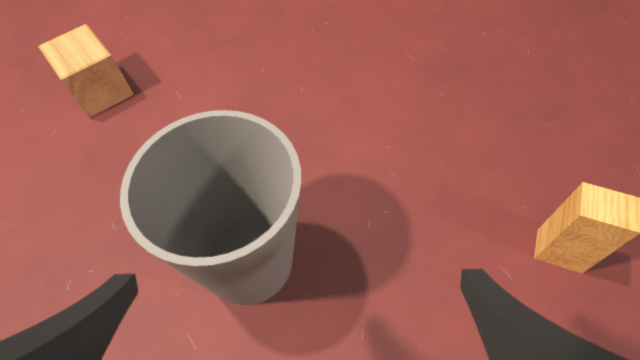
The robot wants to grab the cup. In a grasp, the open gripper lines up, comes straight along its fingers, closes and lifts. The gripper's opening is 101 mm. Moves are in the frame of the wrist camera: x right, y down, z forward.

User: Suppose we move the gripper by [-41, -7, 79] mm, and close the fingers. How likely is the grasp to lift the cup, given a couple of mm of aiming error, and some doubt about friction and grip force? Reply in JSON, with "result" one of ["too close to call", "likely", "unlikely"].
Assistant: {"result": "likely"}

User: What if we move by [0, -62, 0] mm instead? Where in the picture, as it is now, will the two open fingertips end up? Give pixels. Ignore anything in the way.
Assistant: [137, 86] and [460, 78]
